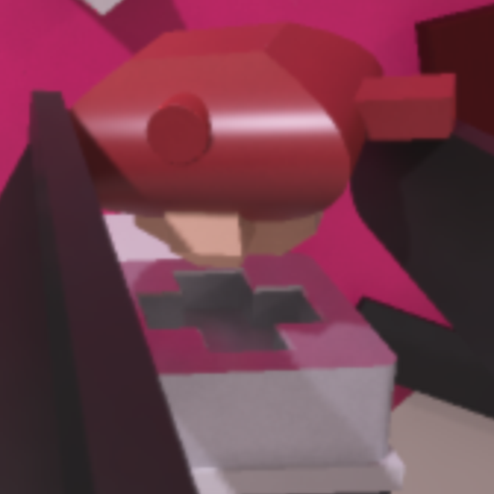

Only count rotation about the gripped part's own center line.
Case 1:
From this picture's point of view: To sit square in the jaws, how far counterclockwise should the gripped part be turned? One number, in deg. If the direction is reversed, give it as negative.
+28
